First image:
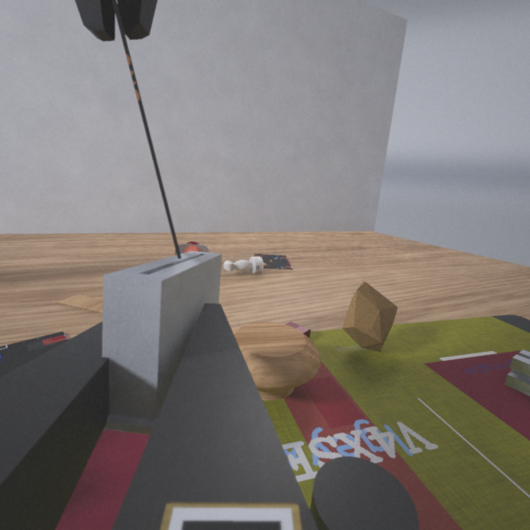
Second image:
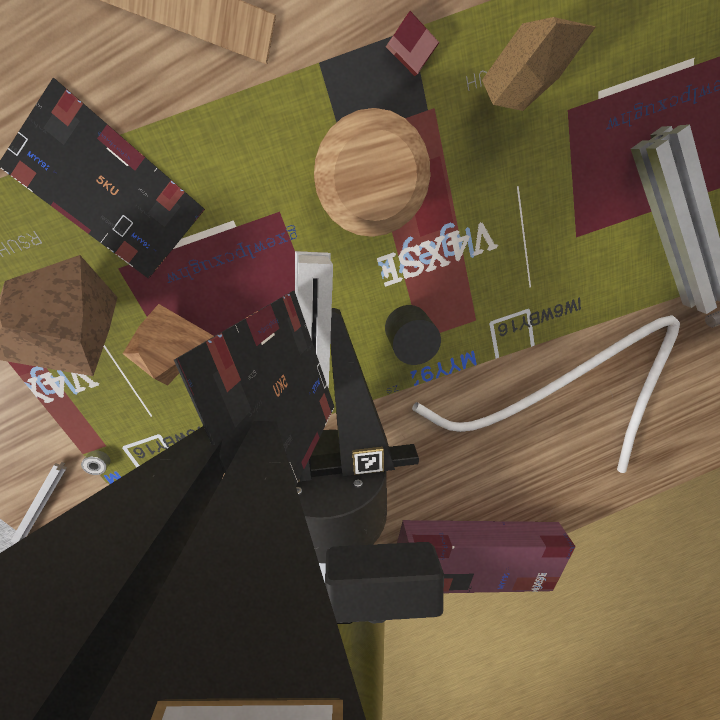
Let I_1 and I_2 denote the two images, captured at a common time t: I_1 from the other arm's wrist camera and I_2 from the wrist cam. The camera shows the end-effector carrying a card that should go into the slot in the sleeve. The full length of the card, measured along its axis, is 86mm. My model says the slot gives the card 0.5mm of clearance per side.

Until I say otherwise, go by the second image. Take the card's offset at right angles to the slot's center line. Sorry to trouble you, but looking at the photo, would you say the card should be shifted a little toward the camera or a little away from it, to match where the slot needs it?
toward

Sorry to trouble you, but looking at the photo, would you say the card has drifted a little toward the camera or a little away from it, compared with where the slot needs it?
away

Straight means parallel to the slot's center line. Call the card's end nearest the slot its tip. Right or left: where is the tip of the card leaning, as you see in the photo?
right

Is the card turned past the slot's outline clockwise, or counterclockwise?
counterclockwise

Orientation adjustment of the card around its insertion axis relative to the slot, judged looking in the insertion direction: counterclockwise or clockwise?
clockwise

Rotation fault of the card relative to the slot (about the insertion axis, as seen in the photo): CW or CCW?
CCW

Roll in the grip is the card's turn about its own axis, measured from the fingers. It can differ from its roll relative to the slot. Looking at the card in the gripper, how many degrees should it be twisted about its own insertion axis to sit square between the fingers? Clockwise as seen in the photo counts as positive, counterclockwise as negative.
20°

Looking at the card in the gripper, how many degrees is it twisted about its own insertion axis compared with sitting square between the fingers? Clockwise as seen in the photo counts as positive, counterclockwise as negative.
-20°

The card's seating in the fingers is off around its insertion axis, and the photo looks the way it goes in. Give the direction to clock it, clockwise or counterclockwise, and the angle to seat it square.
clockwise, 20°
